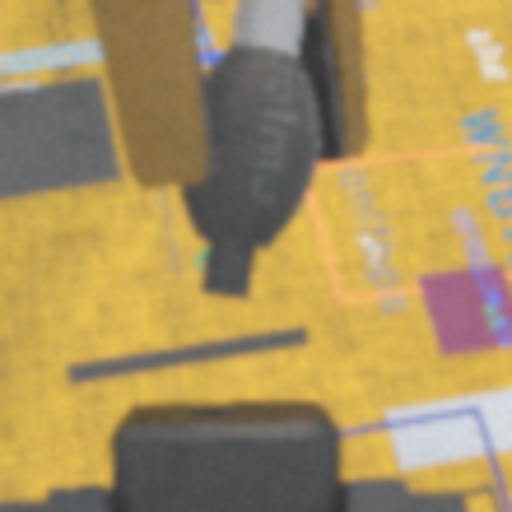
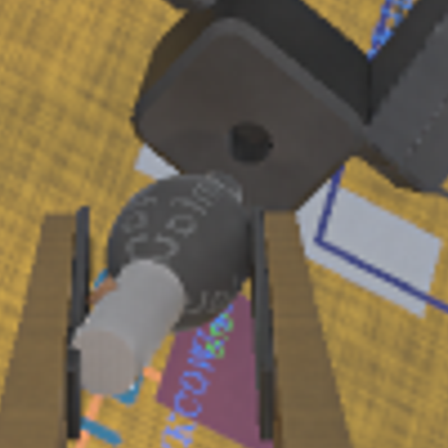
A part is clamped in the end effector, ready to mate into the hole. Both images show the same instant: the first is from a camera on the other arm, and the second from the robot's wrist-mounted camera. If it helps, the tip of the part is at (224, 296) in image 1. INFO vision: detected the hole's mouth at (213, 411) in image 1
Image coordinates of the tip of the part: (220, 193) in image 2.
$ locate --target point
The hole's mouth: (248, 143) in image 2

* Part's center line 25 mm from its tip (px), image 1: (265, 37)
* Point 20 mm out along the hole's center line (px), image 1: (207, 196)
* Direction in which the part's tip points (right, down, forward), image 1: [-0.16, 0.98, 0.14]
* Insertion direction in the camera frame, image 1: [0.02, 0.99, 0.17]
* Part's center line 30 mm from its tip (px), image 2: (126, 327)
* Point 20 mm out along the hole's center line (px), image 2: (227, 241)
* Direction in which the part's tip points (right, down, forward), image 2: [0.29, -0.18, 0.94]
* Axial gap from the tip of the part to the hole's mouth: 10.7 mm
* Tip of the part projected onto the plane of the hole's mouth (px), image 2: (232, 143)
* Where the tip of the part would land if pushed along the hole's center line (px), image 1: (226, 409)
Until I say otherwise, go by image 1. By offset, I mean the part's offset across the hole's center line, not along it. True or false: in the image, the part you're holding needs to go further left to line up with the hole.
True
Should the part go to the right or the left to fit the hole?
It should go to the left.
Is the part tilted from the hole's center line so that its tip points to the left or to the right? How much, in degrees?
Left, 10.3°
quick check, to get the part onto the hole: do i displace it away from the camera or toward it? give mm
toward the camera, 1.2 mm
